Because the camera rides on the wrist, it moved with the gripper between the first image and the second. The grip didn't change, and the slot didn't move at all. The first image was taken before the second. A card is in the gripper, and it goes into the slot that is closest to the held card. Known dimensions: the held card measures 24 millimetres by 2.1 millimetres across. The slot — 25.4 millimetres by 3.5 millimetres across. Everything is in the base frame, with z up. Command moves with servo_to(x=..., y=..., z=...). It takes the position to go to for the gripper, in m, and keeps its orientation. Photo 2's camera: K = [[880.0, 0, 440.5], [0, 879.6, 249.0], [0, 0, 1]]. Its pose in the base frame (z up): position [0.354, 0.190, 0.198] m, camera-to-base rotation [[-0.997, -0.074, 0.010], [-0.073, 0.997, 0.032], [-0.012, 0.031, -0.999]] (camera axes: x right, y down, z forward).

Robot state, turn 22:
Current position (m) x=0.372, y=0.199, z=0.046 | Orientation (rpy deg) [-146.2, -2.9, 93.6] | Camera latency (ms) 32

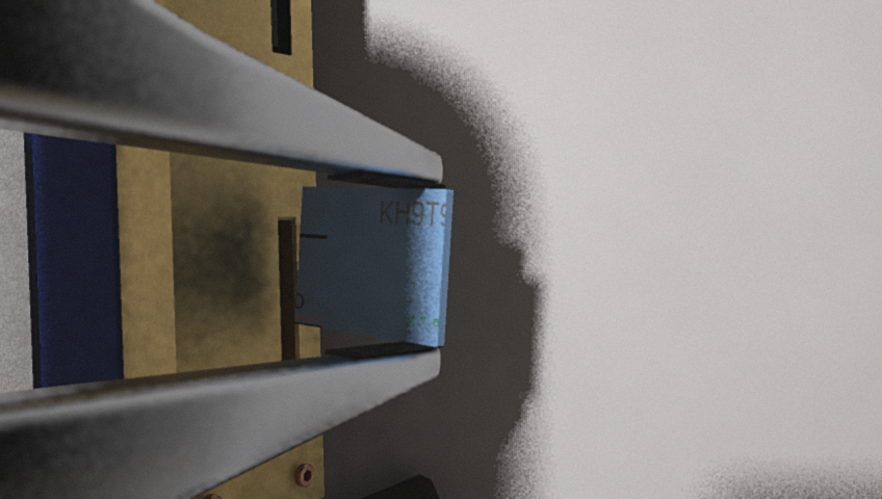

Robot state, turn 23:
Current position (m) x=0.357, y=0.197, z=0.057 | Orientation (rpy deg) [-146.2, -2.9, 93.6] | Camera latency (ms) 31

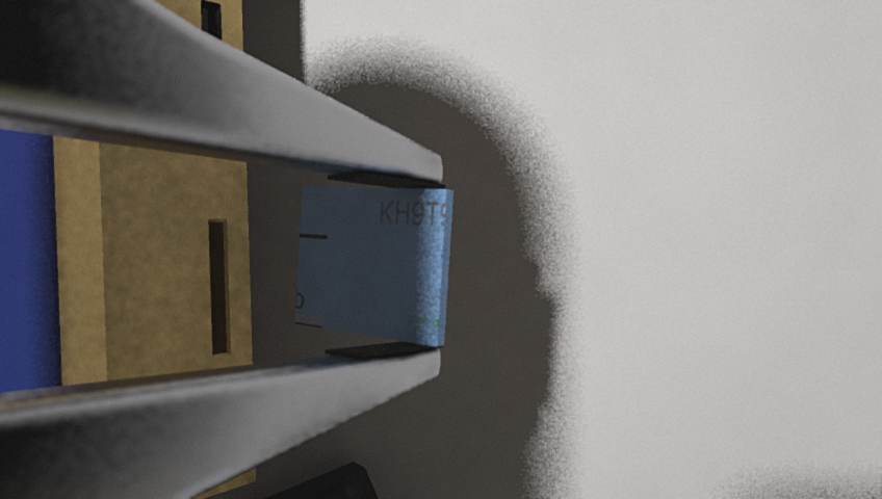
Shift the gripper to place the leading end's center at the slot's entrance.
servo_to(x=0.375, y=0.205, z=0.044)
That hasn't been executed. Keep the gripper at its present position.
servo_to(x=0.357, y=0.197, z=0.057)
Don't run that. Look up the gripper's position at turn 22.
x=0.372, y=0.199, z=0.046
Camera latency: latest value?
31 ms
